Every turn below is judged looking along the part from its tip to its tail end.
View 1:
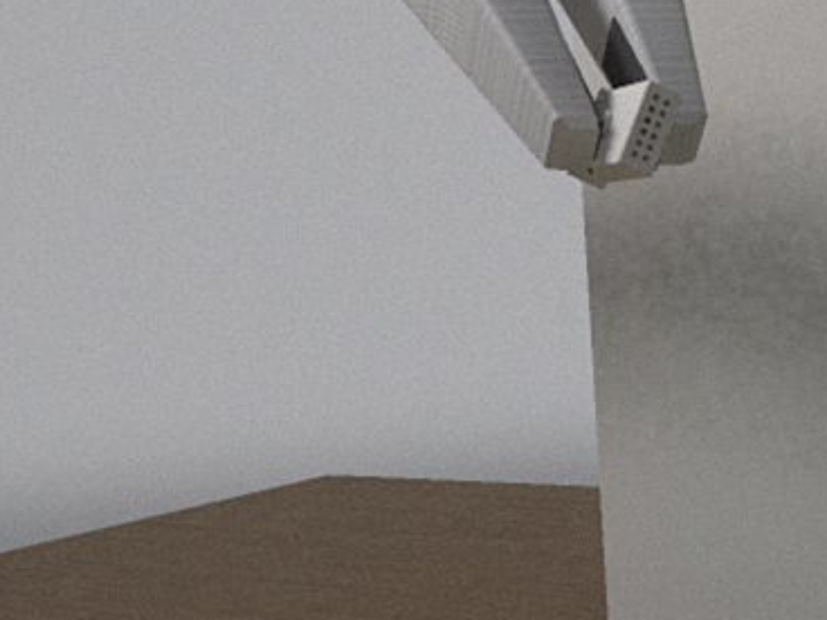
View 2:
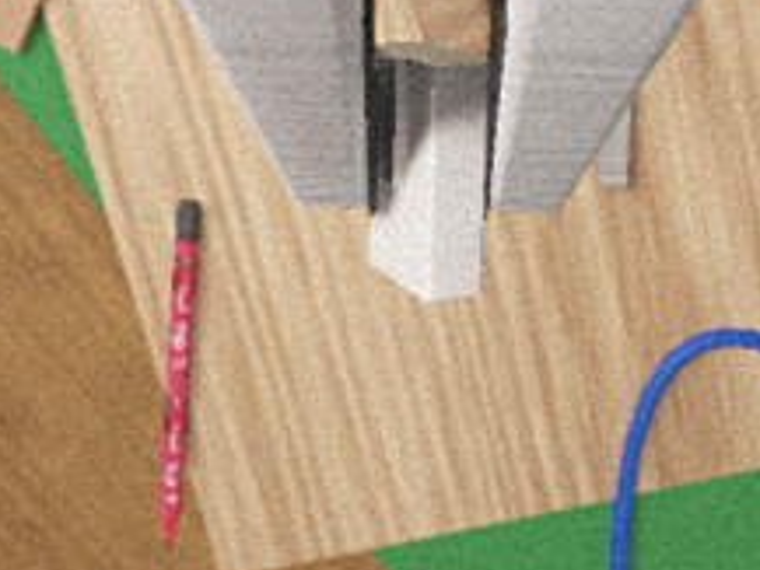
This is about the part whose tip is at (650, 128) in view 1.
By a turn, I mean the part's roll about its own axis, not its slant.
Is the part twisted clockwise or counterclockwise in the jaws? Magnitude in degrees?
26° clockwise
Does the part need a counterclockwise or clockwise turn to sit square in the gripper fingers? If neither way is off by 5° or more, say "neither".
counterclockwise
